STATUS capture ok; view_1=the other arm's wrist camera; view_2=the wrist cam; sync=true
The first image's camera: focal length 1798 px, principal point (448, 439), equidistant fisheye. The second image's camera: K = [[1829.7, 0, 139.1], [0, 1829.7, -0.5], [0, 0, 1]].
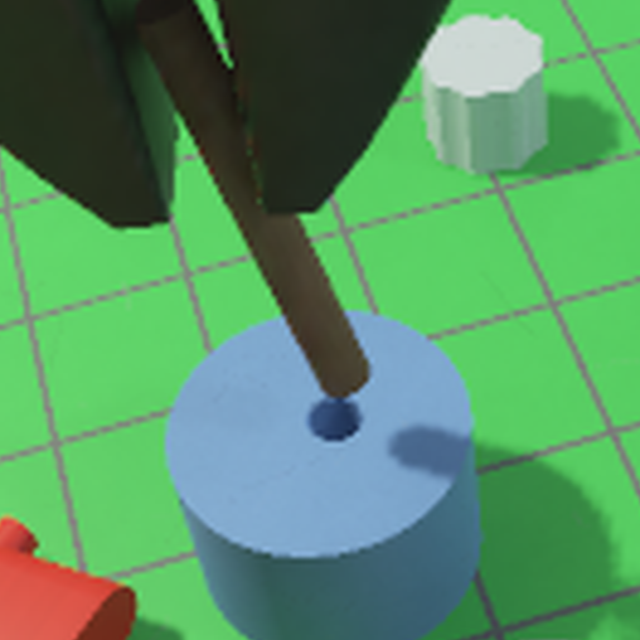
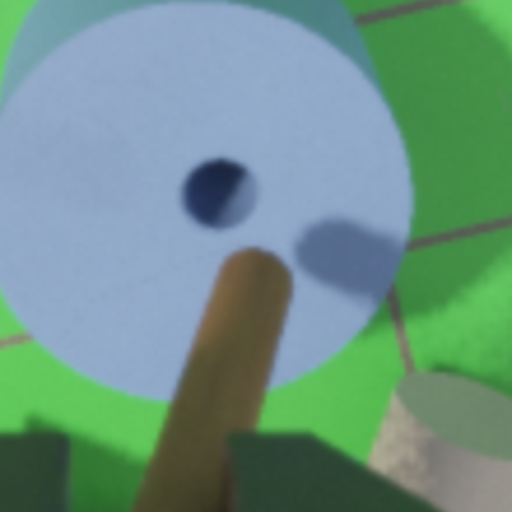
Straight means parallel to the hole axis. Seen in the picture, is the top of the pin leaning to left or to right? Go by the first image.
left

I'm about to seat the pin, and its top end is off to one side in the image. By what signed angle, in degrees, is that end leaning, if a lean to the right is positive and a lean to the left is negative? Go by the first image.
-11°

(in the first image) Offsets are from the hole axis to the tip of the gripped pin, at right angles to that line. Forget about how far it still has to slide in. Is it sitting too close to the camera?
Yes

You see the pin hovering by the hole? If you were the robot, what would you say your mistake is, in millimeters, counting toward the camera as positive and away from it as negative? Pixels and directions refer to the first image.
+3 mm

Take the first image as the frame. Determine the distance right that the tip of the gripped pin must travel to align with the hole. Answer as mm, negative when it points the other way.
-2

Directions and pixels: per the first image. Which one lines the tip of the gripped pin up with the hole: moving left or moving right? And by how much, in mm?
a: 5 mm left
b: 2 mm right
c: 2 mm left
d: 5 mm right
c

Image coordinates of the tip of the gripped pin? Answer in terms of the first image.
(344, 375)

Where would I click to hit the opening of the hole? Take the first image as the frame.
(335, 417)

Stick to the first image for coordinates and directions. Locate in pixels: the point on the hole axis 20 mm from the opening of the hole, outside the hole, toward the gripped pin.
(316, 310)

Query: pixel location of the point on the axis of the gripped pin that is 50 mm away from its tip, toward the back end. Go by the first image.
(191, 65)

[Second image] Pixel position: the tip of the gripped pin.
(255, 283)

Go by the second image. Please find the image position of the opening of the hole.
(220, 196)

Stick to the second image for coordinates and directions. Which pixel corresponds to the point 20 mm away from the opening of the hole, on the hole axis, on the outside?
(232, 297)

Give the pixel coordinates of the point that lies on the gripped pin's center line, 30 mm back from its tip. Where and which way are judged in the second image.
(194, 478)

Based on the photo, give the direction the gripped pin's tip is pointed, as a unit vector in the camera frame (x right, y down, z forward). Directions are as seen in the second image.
[0.19, -0.28, 0.94]

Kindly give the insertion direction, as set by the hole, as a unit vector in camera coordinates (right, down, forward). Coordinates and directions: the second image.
[0.00, -0.28, 0.96]

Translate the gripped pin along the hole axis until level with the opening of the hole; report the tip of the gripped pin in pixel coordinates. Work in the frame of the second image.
(247, 226)

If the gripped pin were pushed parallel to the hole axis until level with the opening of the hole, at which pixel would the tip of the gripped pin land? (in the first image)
(355, 434)
